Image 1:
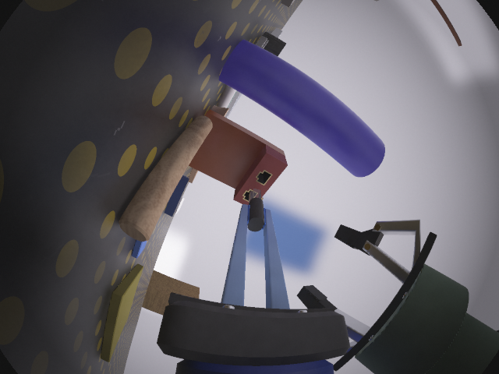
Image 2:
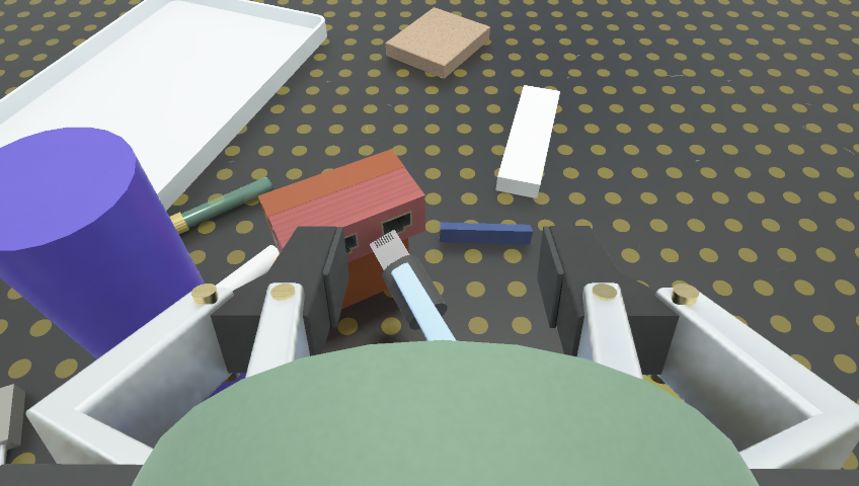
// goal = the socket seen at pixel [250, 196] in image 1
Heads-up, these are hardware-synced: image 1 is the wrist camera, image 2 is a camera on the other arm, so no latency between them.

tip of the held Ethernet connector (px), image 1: [255, 194]
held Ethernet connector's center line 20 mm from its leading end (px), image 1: [255, 208]
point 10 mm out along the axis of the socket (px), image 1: [249, 202]
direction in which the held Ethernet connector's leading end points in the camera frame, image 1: [0.02, -0.57, 0.82]
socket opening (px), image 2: [396, 223]
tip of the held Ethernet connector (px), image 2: [384, 240]
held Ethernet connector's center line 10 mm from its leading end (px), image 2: [394, 258]
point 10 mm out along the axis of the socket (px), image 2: [407, 240]
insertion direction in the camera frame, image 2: [-0.48, -0.69, 0.55]
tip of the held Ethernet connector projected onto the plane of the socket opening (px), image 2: [377, 230]
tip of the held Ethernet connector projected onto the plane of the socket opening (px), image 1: [255, 190]

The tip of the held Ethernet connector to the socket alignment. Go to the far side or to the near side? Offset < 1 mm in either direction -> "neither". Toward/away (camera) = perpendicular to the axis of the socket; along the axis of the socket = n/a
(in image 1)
far side

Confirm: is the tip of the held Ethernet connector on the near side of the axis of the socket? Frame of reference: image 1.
yes

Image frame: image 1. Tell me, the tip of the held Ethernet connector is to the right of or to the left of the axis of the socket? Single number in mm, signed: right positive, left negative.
+4.9

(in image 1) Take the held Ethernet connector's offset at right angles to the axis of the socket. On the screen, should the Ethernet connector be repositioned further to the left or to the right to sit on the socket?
It should be repositioned further to the left.

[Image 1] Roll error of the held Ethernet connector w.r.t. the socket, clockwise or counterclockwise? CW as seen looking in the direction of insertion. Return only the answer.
counterclockwise

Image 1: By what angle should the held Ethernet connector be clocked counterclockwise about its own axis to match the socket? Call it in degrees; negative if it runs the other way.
-16
